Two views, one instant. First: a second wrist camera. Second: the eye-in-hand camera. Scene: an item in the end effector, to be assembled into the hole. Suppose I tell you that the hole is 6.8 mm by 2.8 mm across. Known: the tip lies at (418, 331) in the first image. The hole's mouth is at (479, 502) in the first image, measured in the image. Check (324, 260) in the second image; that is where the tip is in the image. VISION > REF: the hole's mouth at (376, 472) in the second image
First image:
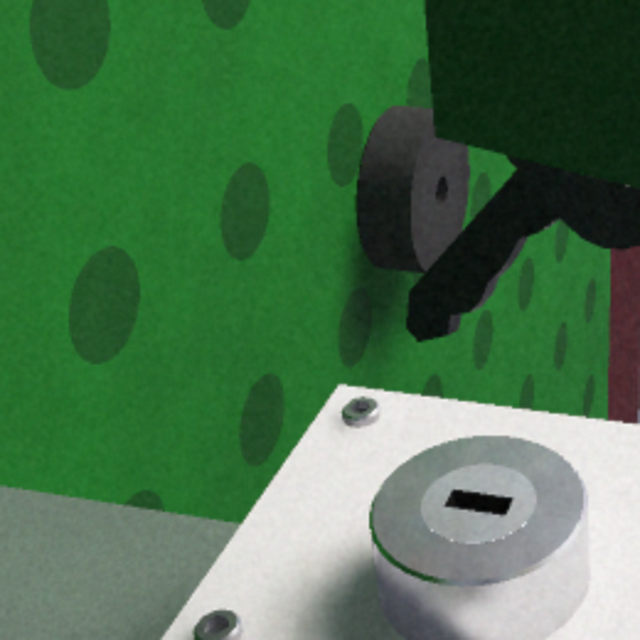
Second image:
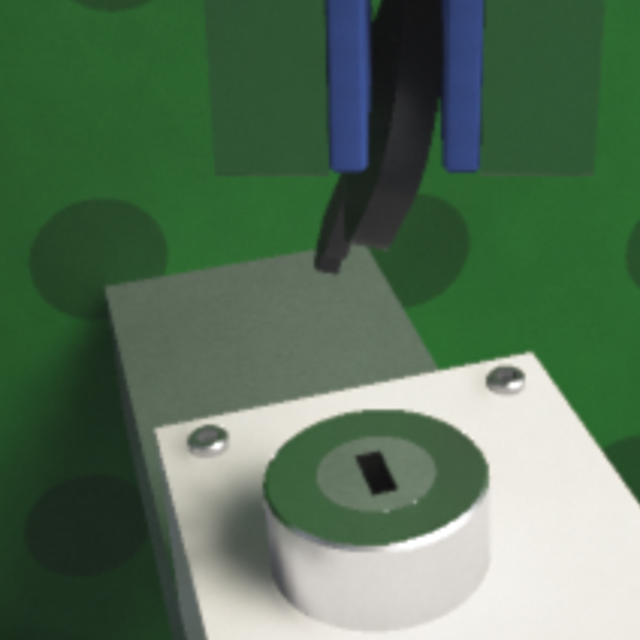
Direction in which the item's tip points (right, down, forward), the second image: [-0.22, 0.43, 0.88]

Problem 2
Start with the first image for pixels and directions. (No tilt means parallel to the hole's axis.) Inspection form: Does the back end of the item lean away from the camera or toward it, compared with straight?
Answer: The back end leans 13.8° toward the camera.

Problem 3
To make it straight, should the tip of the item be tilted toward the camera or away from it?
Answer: The tip should be tilted 13.8° toward the camera.

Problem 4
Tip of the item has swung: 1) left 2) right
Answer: 1

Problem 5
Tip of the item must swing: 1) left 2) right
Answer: 2
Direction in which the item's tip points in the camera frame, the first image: [-0.62, 0.65, 0.44]

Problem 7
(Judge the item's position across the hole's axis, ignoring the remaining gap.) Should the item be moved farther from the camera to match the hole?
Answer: Yes

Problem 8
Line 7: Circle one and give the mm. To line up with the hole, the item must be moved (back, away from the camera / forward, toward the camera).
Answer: Back, away from the camera, 1.5 mm
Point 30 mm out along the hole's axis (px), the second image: (361, 206)
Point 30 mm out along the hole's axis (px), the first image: (456, 257)
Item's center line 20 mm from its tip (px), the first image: (543, 194)
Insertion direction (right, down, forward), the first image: [0.01, 0.88, 0.48]
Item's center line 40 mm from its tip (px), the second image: (421, 36)

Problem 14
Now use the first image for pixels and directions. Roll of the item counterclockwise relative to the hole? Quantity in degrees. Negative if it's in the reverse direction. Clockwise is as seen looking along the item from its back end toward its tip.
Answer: -17.5
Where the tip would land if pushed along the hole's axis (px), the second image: (338, 459)
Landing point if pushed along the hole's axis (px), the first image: (438, 517)
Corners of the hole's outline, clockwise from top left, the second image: (354, 456), (380, 450), (399, 490), (372, 496)

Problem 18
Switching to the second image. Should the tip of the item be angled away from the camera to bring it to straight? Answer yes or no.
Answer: no
